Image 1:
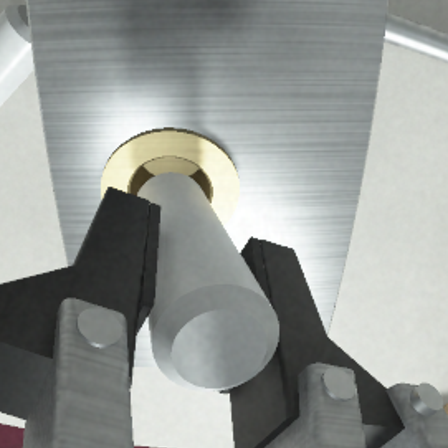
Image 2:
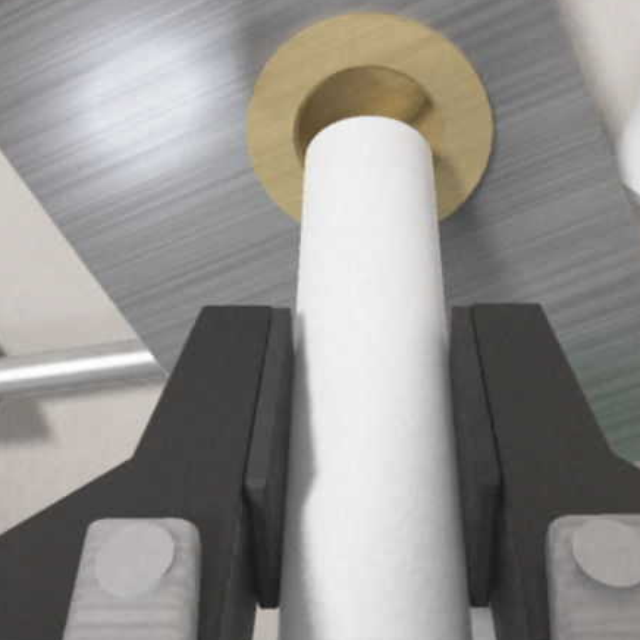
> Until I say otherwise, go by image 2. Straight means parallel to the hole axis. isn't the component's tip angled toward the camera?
yes
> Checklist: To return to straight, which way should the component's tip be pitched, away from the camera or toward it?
The tip should be pitched 19° away from the camera.
